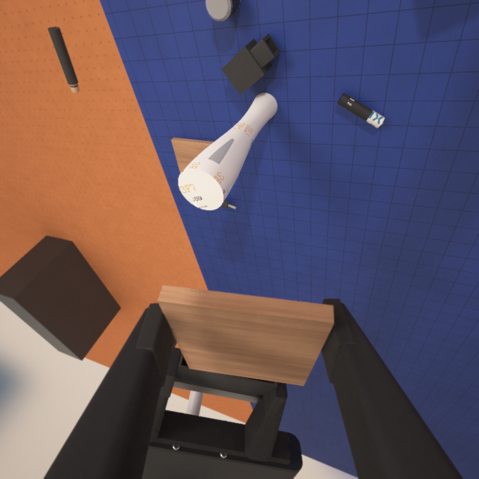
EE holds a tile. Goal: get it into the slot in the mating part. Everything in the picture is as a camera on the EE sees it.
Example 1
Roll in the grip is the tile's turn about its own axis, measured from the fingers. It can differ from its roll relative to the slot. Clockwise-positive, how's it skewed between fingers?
+9.4°

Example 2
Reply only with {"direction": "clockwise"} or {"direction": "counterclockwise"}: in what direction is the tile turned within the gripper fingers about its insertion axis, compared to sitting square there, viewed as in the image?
{"direction": "clockwise"}

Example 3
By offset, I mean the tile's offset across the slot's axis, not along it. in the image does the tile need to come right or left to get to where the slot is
left

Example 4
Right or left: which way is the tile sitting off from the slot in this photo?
right

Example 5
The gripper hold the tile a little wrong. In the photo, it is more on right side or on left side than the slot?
Right side

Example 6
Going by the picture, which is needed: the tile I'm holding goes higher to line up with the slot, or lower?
higher

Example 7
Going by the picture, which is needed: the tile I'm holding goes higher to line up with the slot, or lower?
higher

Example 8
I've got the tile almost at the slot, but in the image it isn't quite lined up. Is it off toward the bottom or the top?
bottom

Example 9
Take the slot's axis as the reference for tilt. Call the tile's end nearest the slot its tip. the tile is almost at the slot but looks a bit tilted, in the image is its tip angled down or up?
its tip is angled down.

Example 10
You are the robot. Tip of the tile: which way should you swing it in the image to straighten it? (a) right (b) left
b

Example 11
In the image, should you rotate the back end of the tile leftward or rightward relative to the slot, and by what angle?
Rightward, 15.4°

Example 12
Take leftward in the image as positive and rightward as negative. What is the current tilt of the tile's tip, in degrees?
-15.4°
